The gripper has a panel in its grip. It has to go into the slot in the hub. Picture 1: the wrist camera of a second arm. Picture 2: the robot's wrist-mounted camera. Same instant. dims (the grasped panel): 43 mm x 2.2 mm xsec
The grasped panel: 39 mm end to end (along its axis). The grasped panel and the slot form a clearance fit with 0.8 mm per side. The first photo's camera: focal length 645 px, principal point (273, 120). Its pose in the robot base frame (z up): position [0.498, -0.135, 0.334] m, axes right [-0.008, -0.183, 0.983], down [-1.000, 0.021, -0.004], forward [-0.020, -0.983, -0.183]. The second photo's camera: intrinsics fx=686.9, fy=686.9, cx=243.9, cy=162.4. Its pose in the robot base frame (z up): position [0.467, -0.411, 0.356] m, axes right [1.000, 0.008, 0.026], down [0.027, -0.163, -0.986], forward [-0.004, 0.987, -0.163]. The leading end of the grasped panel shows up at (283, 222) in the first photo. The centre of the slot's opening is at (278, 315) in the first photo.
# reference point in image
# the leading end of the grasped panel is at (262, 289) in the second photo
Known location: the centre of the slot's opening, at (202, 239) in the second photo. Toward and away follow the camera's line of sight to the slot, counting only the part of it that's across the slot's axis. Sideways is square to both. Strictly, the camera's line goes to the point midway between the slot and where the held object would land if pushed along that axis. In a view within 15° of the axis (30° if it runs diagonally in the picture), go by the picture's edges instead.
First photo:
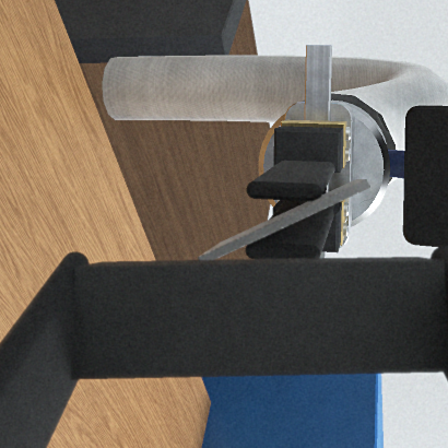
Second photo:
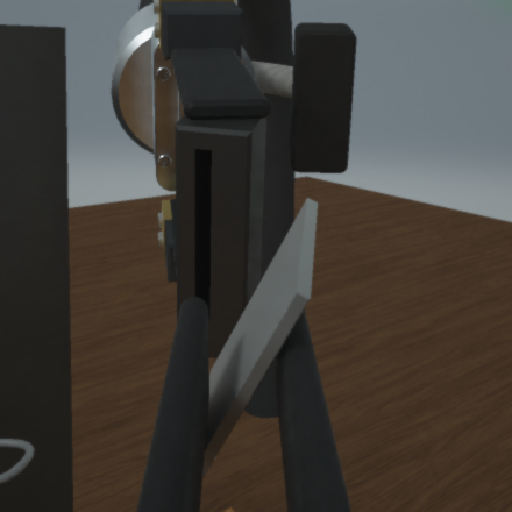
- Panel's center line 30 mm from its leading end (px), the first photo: (288, 215)
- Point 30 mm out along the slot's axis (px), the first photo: (274, 299)
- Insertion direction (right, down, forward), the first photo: [0.02, -0.17, -0.99]
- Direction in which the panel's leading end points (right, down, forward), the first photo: [-0.06, -0.10, -0.99]
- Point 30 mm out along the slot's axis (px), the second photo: (162, 308)
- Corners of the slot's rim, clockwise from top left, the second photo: (195, 148), (211, 150), (209, 321), (195, 319)
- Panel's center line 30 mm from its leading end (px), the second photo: (242, 376)
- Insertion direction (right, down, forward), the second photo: [0.20, -0.35, 0.91]
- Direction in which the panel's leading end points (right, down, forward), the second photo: [0.13, -0.28, 0.95]
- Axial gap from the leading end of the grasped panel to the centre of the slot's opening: 21.9 mm
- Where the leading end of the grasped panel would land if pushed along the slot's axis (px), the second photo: (279, 240)
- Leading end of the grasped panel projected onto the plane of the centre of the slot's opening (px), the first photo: (287, 220)
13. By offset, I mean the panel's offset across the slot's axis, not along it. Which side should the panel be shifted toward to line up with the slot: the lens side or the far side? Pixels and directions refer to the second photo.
the far side
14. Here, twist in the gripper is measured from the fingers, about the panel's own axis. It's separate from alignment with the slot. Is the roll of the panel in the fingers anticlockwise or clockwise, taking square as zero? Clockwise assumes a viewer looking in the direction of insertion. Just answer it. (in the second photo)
Clockwise
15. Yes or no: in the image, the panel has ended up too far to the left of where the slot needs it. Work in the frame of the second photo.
No
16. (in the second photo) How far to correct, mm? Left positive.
16.1 mm
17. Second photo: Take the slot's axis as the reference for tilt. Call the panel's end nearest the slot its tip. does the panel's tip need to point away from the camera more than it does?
no
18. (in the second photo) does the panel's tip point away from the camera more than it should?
yes
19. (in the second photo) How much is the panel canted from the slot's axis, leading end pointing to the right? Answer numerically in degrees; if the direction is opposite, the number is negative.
-2
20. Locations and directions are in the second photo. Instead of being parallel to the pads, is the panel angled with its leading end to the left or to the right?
Right
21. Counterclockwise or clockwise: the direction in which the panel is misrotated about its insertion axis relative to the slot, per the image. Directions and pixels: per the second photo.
clockwise
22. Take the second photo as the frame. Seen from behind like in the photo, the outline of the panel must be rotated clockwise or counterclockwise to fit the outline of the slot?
counterclockwise
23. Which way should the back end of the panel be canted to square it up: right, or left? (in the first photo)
It should be canted left.
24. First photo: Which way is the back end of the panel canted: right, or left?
It's canted right.
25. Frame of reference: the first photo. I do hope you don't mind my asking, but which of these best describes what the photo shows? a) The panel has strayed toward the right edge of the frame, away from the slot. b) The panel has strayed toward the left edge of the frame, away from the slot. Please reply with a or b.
a
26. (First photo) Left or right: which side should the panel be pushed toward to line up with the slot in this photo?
left
